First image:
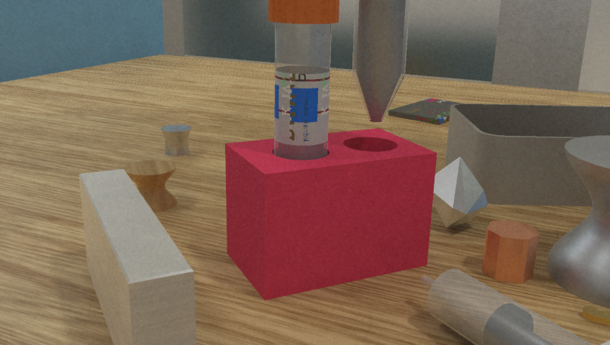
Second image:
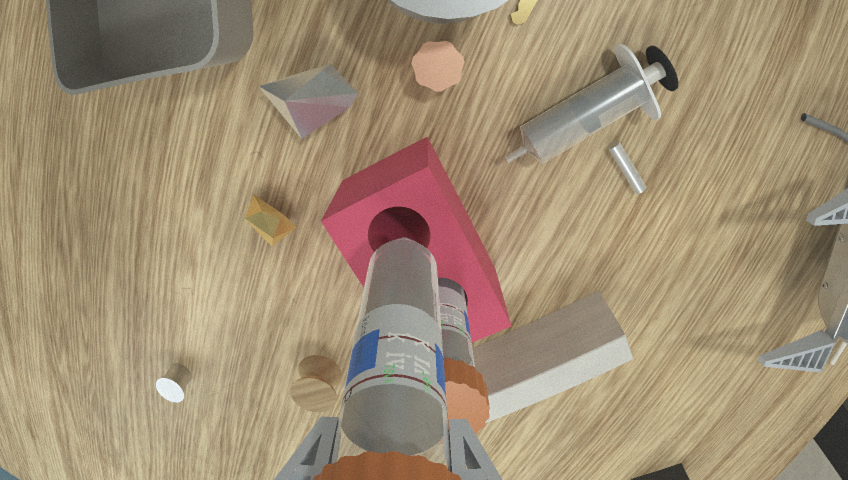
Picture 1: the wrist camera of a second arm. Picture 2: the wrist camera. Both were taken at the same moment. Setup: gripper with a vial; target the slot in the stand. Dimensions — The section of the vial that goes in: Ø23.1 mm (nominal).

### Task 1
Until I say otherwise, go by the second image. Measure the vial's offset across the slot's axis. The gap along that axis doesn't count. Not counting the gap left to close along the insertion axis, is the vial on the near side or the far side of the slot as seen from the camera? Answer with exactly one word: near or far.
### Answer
near
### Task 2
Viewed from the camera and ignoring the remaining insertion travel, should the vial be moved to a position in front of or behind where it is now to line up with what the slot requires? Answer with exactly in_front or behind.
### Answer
behind
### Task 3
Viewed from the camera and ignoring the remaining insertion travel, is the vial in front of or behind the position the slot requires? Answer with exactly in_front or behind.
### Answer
in_front
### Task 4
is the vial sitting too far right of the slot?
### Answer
yes
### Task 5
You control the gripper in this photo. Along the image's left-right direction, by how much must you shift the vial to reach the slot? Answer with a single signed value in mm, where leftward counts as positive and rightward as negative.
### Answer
+2.4 mm
